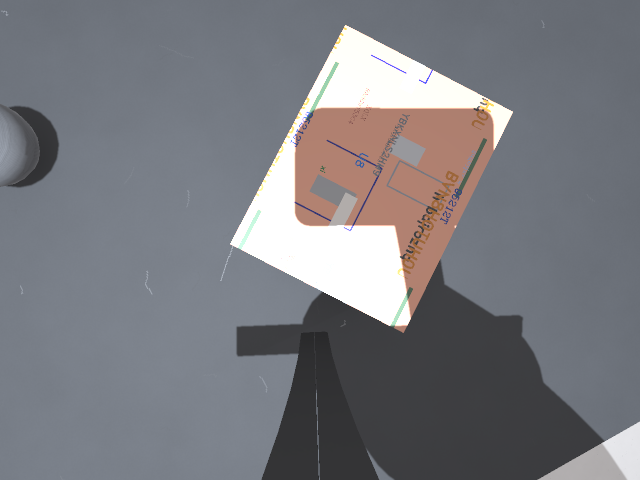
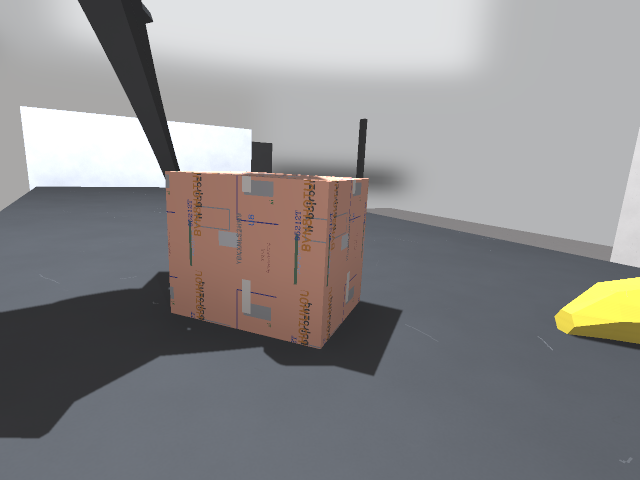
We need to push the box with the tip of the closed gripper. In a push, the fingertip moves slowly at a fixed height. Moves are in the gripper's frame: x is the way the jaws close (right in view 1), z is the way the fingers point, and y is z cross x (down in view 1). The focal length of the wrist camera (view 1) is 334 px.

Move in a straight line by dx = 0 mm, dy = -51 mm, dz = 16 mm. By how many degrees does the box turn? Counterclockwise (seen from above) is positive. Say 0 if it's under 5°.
-24
